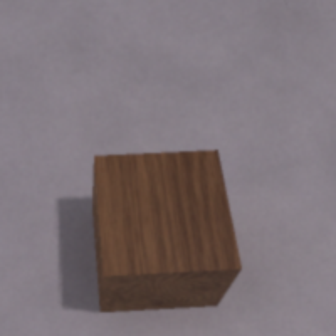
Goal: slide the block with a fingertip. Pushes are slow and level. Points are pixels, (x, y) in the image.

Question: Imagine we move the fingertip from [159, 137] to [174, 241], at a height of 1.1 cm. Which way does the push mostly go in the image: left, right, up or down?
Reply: down

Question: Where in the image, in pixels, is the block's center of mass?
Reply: [157, 233]

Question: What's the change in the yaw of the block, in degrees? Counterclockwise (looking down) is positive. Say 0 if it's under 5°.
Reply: -23
